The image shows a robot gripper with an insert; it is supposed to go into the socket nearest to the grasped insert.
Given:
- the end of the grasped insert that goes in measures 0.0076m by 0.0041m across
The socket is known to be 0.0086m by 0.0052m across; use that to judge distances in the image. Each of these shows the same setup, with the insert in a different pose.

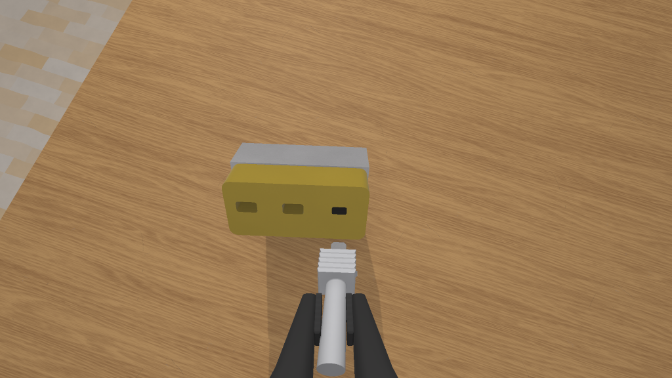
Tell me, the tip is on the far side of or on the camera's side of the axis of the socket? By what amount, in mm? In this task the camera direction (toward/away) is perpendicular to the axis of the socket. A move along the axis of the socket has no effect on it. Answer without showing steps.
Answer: far side, 0.1 mm
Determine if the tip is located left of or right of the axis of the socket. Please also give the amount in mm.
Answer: 0.0 mm
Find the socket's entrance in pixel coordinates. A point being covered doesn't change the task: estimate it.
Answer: (339, 210)
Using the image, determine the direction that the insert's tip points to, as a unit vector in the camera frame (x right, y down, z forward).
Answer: [0.06, -0.56, 0.82]
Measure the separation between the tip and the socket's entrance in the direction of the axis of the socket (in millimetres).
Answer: 28.2 mm

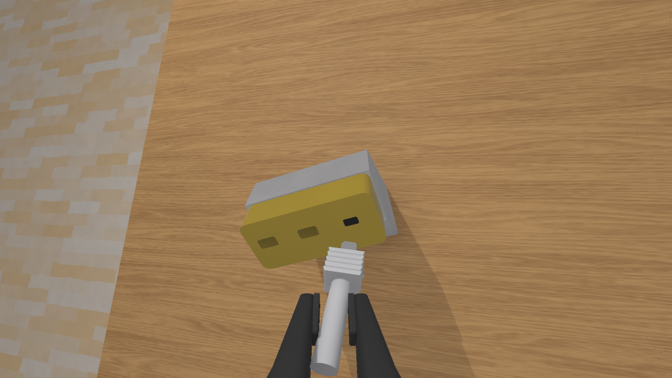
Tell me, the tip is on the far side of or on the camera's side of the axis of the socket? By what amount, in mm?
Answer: camera's side, 5.8 mm
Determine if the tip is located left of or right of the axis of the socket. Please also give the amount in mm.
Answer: left, 0.6 mm
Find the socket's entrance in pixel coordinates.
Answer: (350, 221)
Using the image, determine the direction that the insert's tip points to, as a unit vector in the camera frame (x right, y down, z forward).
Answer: [0.19, -0.58, 0.80]
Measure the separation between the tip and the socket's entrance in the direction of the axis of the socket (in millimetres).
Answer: 25.3 mm

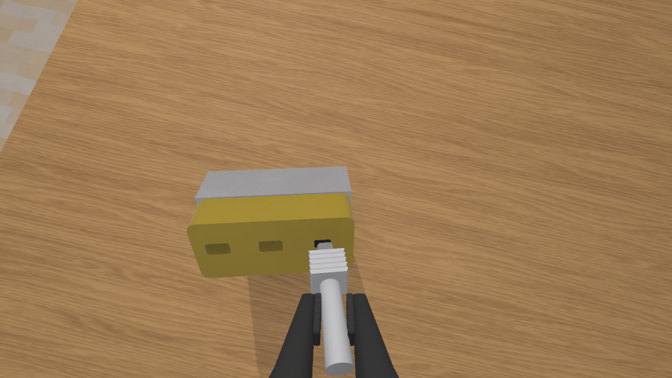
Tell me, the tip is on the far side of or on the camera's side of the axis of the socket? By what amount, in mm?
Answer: camera's side, 3.6 mm
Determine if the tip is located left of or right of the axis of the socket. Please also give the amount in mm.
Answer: right, 1.0 mm
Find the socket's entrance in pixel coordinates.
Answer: (322, 243)
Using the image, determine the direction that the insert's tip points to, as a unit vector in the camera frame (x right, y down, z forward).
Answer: [-0.11, -0.56, 0.82]
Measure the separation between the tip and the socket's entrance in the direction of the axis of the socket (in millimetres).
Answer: 4.9 mm

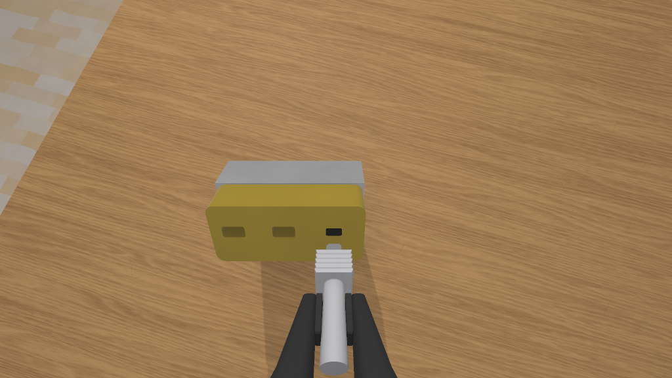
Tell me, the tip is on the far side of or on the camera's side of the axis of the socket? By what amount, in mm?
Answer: 0.0 mm
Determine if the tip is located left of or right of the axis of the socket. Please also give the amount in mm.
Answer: 0.0 mm
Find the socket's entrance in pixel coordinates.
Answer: (333, 232)
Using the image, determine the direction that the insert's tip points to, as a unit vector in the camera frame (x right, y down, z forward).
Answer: [0.00, -0.54, 0.84]
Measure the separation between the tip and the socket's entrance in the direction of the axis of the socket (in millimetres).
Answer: 11.0 mm

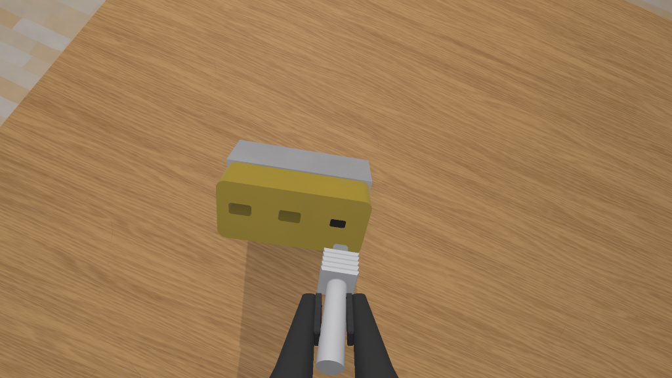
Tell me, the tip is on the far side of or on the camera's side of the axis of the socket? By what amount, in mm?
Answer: far side, 0.7 mm
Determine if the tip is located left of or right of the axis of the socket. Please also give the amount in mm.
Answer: right, 1.4 mm
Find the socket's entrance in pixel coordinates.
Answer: (337, 223)
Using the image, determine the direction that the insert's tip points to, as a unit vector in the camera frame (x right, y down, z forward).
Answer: [0.08, -0.52, 0.85]
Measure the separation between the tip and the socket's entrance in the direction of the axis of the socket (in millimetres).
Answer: 18.0 mm

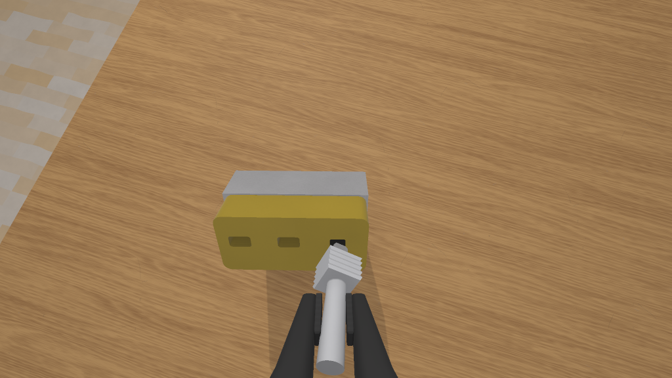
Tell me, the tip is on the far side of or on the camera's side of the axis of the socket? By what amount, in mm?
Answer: camera's side, 7.0 mm
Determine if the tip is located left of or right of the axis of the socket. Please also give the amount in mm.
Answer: right, 1.2 mm
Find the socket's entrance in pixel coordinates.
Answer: (337, 243)
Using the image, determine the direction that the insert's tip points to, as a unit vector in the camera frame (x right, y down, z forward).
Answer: [0.07, -0.53, 0.85]
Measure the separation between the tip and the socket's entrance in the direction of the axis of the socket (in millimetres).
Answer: 10.5 mm

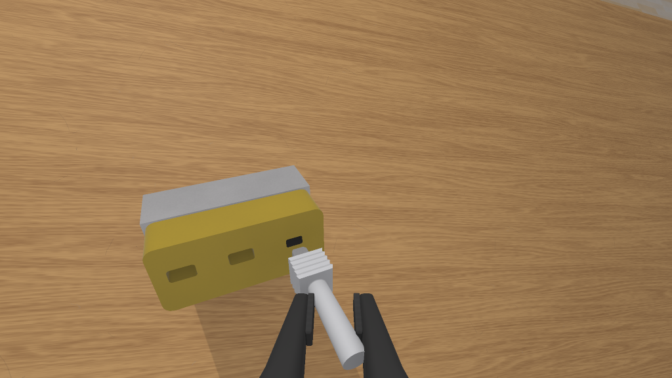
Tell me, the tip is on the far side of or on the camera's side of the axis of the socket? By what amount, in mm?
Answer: far side, 0.1 mm
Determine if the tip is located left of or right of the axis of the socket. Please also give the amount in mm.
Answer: left, 0.3 mm
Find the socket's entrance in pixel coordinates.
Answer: (294, 241)
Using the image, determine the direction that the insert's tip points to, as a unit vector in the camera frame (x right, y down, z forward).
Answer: [-0.41, -0.48, 0.77]
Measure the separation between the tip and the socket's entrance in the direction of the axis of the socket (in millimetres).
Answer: 7.0 mm

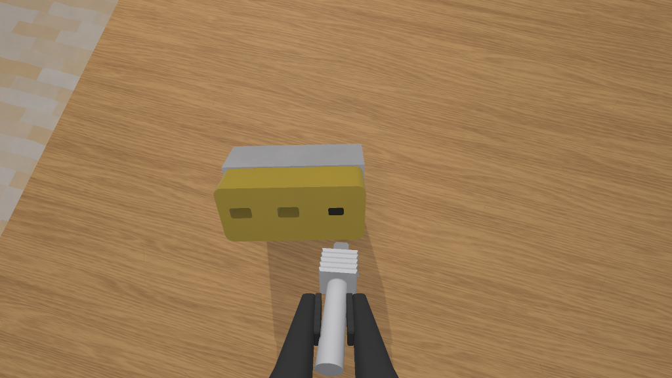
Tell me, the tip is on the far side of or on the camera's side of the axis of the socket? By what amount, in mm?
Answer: far side, 2.3 mm
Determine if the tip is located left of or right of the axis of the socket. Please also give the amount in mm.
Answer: right, 2.6 mm
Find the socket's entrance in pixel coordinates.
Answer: (336, 211)
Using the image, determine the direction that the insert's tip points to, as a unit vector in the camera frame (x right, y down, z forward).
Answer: [0.09, -0.57, 0.82]
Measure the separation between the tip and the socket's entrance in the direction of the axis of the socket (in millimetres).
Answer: 23.9 mm
